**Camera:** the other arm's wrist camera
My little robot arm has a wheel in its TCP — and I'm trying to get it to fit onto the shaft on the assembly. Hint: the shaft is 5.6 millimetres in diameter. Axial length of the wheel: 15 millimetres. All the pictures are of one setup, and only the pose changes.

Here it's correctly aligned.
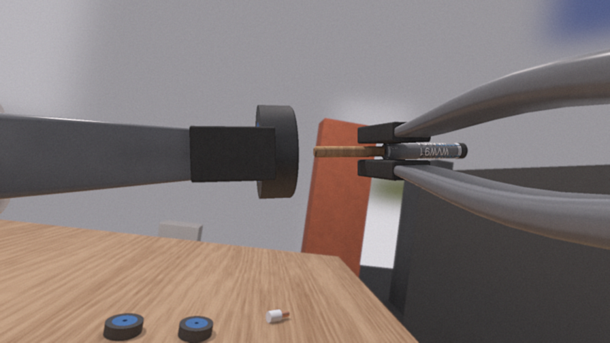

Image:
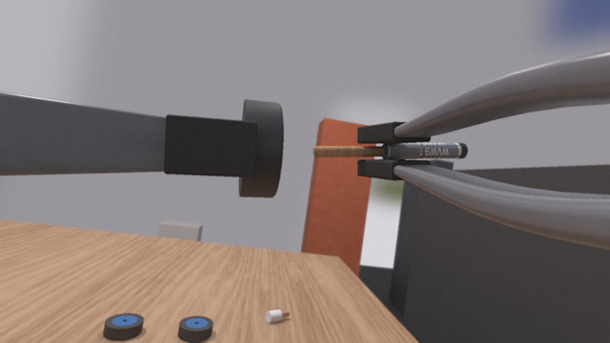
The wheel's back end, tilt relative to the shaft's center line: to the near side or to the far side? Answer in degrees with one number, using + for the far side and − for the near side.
-1

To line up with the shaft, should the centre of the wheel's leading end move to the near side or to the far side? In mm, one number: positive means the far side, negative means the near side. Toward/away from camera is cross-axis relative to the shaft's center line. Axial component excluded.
3.4

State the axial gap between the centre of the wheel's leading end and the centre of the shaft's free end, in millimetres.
19.5

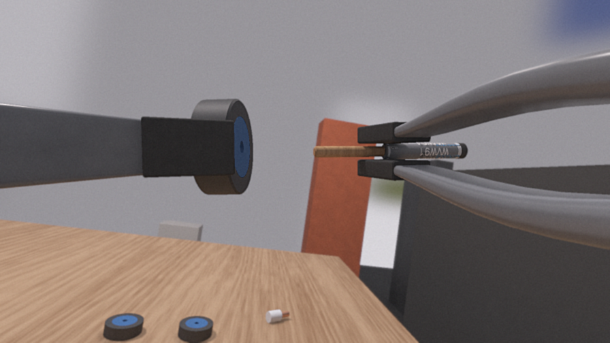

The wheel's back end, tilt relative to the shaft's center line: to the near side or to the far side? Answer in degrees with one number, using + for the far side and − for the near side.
18

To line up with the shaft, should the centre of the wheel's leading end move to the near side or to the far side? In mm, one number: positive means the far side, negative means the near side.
0.6

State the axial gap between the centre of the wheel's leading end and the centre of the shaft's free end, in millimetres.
34.8

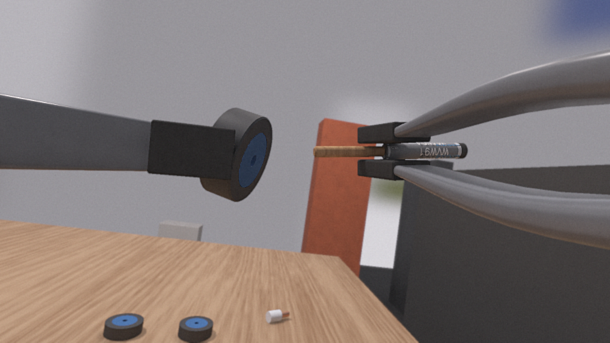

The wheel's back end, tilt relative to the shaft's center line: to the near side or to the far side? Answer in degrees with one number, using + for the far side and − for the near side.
26

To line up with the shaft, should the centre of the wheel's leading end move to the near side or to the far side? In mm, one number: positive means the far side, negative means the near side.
-6.1

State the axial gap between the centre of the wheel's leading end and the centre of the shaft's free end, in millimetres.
29.2

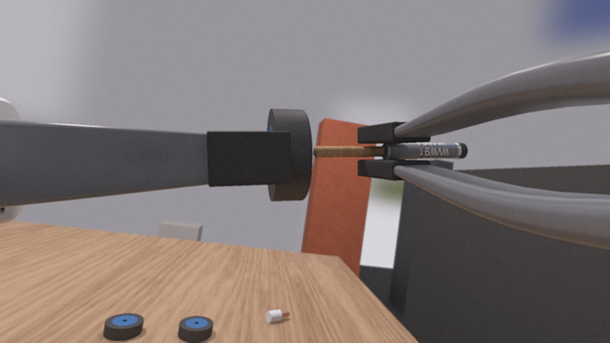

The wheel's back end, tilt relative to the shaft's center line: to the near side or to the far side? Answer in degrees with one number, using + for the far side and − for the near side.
0

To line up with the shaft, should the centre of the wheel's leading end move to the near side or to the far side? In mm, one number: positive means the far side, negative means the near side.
-0.3

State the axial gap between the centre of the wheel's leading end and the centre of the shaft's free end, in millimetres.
5.9

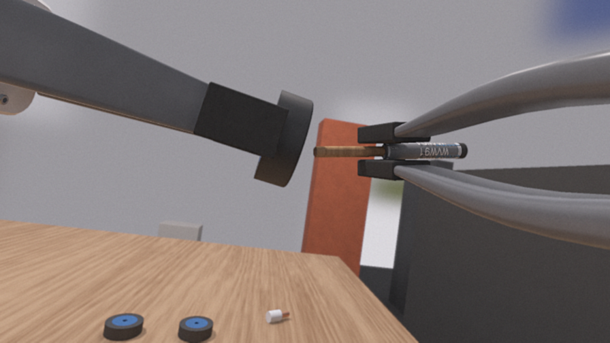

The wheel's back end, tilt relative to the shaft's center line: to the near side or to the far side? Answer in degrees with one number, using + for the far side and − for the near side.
4

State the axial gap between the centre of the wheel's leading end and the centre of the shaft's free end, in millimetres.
8.0

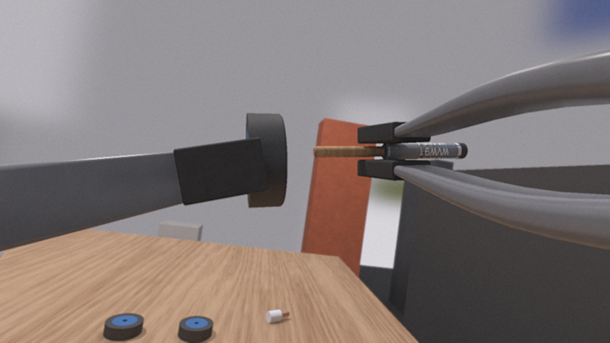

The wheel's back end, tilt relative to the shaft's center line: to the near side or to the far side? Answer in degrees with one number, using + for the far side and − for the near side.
0

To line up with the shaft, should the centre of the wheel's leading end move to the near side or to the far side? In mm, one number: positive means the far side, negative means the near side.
0.5

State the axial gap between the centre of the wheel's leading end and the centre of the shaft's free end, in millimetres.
16.8

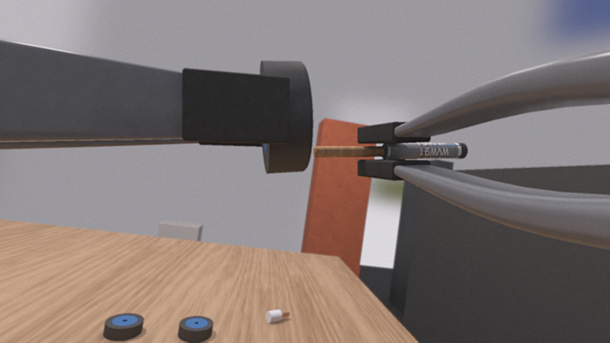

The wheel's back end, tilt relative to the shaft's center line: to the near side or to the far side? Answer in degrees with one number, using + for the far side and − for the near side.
1

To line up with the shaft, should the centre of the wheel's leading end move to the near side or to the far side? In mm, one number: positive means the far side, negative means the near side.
22.8

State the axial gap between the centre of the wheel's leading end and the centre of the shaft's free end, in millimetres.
11.1
